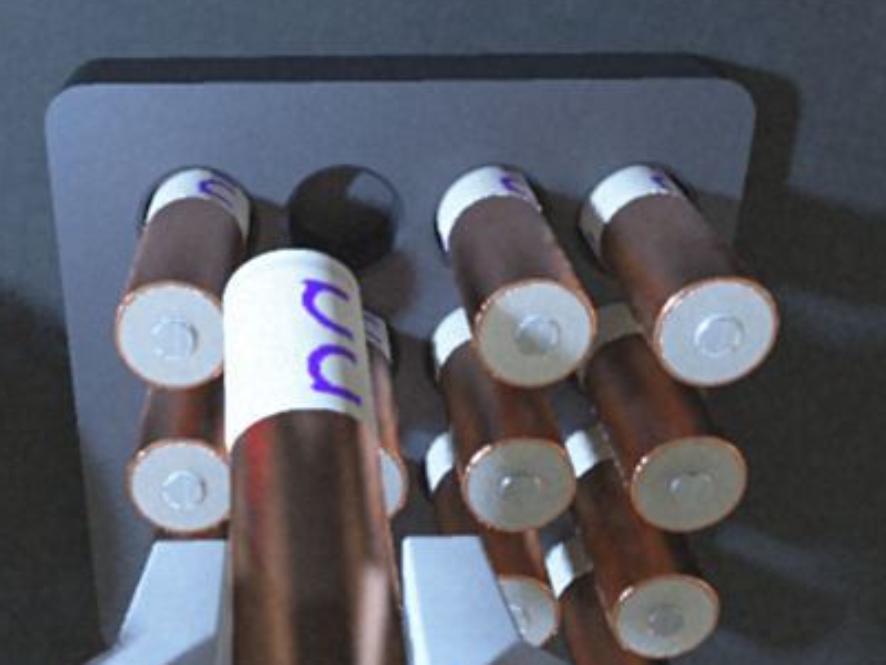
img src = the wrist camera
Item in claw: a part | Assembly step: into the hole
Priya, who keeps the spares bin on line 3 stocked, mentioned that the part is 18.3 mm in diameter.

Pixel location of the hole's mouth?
[343, 224]

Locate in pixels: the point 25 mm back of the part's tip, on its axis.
[302, 440]

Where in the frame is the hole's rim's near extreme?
[342, 170]

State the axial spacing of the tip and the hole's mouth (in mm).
59.4

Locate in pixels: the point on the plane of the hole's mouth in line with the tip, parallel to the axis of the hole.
[294, 164]

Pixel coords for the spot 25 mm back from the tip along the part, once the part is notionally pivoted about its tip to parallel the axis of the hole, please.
[290, 386]

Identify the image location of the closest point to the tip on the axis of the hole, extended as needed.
[357, 374]

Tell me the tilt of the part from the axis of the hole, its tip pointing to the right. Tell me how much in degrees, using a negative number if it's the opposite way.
-2

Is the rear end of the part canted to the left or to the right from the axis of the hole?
Right

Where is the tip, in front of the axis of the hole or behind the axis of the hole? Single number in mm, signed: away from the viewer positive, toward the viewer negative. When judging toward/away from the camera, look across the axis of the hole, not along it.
-12.0

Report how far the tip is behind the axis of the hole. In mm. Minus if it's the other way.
-12.0

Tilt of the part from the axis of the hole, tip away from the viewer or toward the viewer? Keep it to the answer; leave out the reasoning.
Toward

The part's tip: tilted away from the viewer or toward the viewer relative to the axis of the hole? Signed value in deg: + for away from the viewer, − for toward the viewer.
-19
